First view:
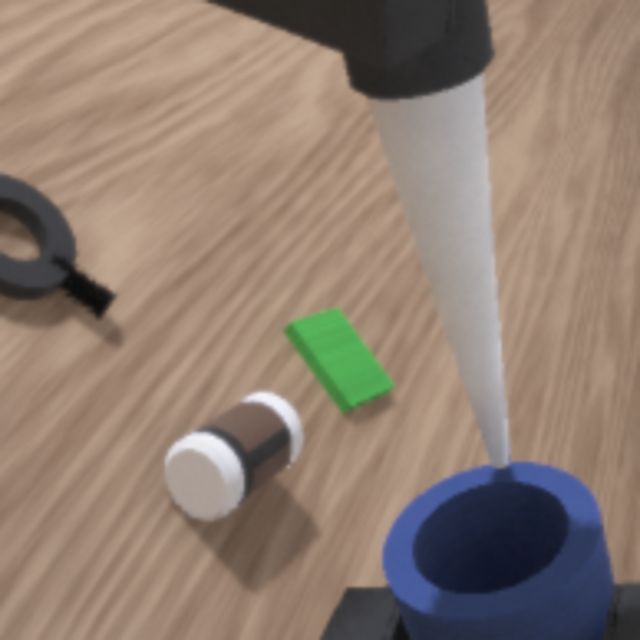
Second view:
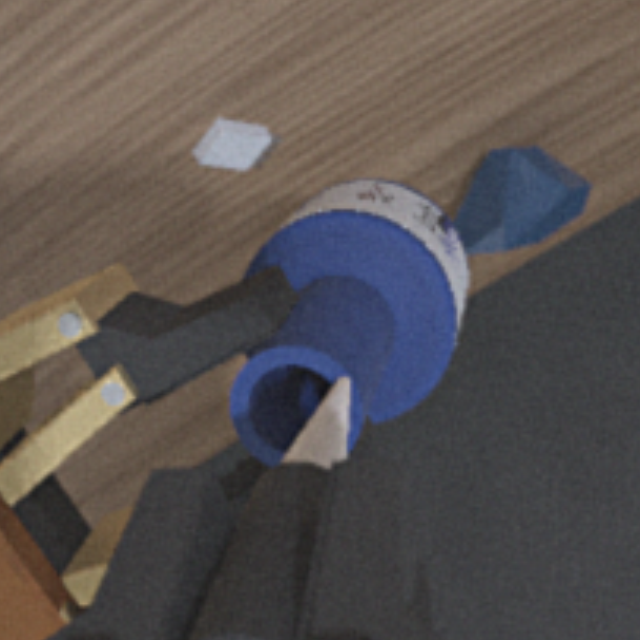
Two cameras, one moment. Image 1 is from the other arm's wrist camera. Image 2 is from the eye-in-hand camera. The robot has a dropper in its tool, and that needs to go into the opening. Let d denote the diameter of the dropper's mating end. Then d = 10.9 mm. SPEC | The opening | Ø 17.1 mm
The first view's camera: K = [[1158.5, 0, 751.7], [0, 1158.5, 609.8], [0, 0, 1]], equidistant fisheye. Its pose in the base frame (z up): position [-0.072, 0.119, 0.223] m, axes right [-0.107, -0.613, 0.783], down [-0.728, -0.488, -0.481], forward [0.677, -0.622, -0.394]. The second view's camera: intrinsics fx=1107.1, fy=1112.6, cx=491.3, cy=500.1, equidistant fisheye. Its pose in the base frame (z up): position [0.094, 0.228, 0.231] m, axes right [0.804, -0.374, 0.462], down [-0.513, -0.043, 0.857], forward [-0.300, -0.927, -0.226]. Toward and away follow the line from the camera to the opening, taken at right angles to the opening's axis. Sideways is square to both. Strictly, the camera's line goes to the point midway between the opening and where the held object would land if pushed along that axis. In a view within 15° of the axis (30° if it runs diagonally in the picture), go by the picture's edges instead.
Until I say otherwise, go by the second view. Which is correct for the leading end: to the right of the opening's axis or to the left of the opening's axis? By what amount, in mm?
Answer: 5 mm right
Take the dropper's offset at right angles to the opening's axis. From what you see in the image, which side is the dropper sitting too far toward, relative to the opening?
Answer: The right
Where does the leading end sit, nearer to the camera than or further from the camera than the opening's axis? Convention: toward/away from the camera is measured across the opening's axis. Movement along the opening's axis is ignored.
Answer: nearer
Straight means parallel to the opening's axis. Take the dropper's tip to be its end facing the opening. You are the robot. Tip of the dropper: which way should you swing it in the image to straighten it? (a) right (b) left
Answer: a
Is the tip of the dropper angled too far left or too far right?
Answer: Too far left
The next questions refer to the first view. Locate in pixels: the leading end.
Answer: x=501, y=461
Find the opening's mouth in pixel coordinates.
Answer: x=489, y=535
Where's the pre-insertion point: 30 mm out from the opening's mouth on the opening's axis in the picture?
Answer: x=420, y=292
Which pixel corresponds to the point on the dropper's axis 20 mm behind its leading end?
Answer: x=467, y=307
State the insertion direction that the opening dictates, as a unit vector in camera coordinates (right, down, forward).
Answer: [0.06, 0.67, 0.74]
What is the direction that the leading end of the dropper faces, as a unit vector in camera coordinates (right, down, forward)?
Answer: [0.04, 0.70, 0.71]
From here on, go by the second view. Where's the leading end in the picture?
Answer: x=344, y=383
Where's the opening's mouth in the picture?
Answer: x=295, y=411
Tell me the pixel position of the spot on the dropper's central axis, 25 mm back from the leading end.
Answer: x=323, y=442
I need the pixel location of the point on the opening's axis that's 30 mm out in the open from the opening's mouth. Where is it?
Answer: x=254, y=487
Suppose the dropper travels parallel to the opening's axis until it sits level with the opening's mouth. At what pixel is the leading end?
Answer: x=345, y=380
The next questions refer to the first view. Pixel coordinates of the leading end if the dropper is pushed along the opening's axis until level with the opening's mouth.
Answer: x=503, y=468
